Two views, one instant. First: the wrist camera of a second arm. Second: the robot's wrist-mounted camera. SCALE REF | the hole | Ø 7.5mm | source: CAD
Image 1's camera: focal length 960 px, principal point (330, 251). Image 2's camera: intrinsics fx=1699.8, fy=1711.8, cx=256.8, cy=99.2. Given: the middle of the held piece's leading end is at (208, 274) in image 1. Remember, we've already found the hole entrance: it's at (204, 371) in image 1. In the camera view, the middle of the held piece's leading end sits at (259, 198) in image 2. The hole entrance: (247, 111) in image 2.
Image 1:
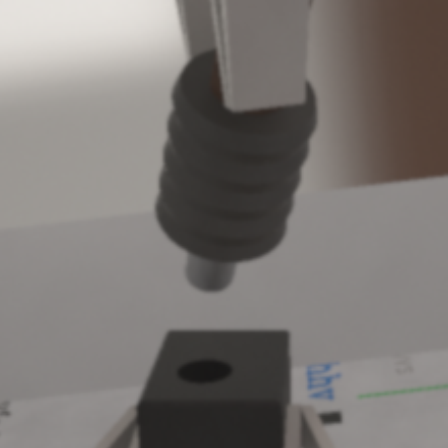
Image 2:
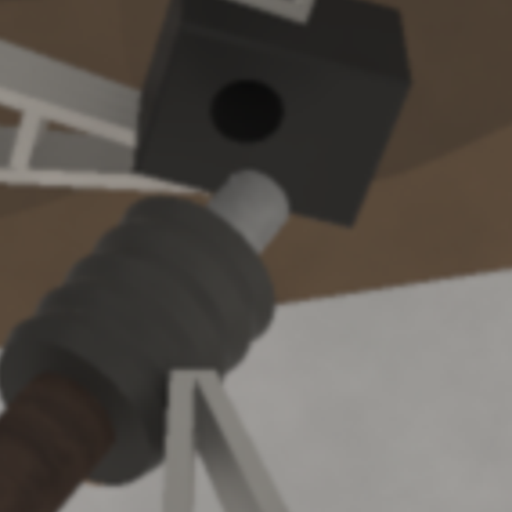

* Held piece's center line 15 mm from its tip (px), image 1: (226, 193)
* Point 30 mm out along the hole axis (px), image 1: (194, 153)
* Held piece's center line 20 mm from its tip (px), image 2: (143, 331)
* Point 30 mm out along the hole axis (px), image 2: (247, 297)
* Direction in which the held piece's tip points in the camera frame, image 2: [0.50, -0.52, 0.69]
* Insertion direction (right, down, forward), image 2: [-0.01, -0.52, 0.86]
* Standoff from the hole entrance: 1.34 cm
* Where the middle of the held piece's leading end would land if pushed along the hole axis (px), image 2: (258, 122)
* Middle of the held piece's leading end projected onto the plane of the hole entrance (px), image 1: (212, 366)
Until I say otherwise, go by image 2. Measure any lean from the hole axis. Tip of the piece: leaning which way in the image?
Right
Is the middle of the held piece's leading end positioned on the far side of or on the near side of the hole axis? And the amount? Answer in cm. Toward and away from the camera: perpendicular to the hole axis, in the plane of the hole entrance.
Far side, 0.13 cm
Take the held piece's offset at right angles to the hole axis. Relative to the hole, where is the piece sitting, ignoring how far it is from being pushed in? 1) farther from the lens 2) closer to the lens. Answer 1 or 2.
1
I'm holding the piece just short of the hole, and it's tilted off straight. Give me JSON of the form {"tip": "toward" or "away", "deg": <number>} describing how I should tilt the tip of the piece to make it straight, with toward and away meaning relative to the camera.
{"tip": "away", "deg": 6}
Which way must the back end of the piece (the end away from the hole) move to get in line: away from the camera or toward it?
Toward it
